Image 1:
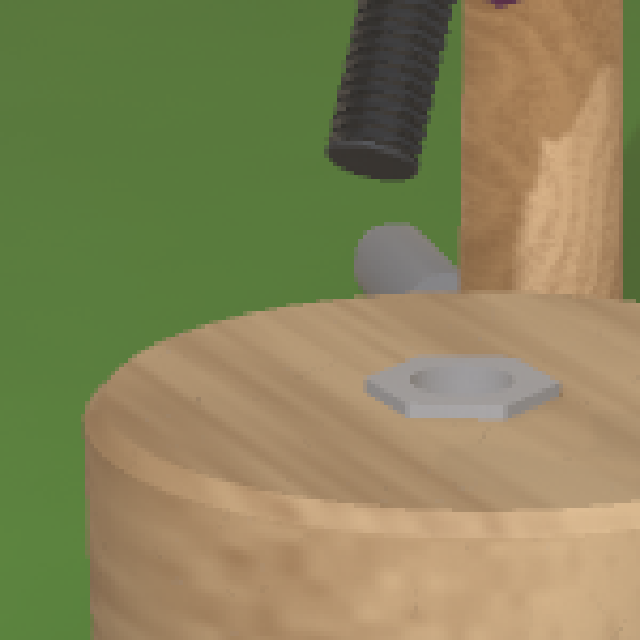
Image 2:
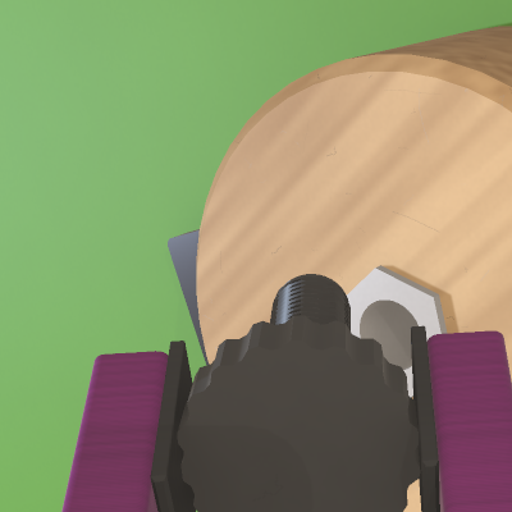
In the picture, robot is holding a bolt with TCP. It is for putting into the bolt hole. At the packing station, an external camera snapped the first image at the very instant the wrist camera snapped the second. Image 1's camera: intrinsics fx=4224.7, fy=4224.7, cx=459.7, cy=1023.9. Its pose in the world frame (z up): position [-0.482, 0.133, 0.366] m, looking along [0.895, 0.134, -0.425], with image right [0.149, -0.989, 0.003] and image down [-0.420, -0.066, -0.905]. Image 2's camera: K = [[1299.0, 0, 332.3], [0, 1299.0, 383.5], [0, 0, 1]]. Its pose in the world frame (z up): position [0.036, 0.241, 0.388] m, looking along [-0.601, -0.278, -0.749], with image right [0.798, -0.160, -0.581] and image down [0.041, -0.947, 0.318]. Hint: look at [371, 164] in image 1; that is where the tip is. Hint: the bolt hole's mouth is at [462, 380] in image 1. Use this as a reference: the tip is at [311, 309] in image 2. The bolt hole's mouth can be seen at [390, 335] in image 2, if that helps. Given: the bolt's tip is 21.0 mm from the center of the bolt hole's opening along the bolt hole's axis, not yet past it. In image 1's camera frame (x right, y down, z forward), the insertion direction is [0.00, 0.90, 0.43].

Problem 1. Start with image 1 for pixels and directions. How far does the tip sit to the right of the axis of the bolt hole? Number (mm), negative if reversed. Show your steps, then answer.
Tip at [371, 164], bolt hole at [462, 380]
Gap along the axis ≈ 21.0 mm
Pushed straight in, it lands at [372, 365]
Its miss has a component of 90.0 px to the left
Scale that way ≈ 9.75 px/mm
Offset = 90.0 / 9.75 = 9.2 mm
=> -9.2
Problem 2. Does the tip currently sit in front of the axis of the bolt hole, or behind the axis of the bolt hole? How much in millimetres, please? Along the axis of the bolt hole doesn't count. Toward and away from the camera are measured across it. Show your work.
Image 1: tip at [371, 164], bolt hole at [462, 380]
Image 2: tip at [311, 309], bolt hole at [390, 335]
Let g be the gap along the axis, d the offset away from image 1's camera, and s the offset to the right in image 1
s ≈ -9.2 mm
In image 1 it looks 21.6 mm out along the axis: 0.96 g + 0.28 d = 21.6
In image 2 it looks 7.2 mm out along the axis: 0.62 g - 0.76 d + 0.2 s = 7.2
Solving: g = 21.0 mm, d = 5.2 mm
=> Behind, 5.2 mm
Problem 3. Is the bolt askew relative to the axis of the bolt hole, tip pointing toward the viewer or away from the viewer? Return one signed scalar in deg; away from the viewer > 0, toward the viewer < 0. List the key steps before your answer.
If it were straight, the bolt would be seen about 76° from end-on
It's seen about 108° from end-on
Its tail end leans 108 - 76 = 32° away from the viewer, so its tip points toward the viewer
=> -32
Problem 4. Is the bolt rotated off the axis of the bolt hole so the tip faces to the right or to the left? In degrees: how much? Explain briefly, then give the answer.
Tip at [371, 164]
10 mm back along its center line: [391, 70]
If it were straight, that would be at [370, 64]
The difference has a component of 20.6 px to the right
At about 9.94 px/mm, that's 20.6 / 9.94 = 2.1 mm
Its tail end leans asin(2.1 / 10) = 12° that way, so its tip points to the left
=> Left, 12°
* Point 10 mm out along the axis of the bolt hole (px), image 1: [462, 284]
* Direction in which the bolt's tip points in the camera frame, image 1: [-0.20, 0.97, -0.13]
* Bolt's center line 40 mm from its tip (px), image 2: [299, 450]
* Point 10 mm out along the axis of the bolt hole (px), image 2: [350, 357]
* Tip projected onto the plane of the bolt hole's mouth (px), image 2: [401, 267]
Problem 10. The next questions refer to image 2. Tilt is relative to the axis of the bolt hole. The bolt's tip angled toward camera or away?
away
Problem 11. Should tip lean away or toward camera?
toward
